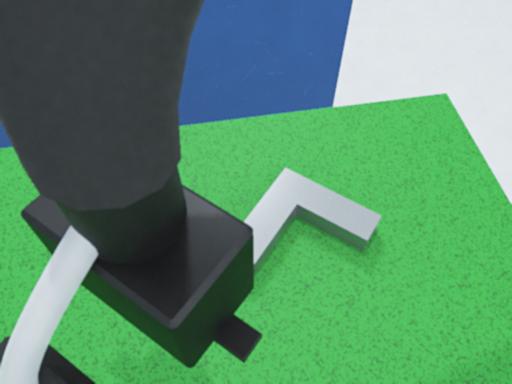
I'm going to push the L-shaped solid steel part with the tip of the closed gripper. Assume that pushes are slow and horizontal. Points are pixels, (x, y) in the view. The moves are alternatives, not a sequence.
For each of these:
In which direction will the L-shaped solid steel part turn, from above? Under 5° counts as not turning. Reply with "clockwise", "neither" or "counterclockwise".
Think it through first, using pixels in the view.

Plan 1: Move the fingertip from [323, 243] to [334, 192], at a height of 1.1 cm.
Center of mass: [296, 218]
Looking along the push, its line passes 2.8 cm right of the center of mass.
Pushing on the right turns it counterclockwise.
Answer: counterclockwise

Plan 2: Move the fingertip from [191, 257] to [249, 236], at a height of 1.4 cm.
Center of mass: [296, 218]
Looking along the push, its line passes 0.2 cm right of the center of mass.
The fingertip meets that side 56° from head-on, so it slides along it, and the force ends up right of the center of mass.
That turns it counterclockwise.
Answer: counterclockwise

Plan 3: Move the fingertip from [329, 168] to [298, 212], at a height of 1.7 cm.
Center of mass: [296, 218]
The line of the push goes through the center of mass.
That leaves almost no lever to turn it.
Answer: neither
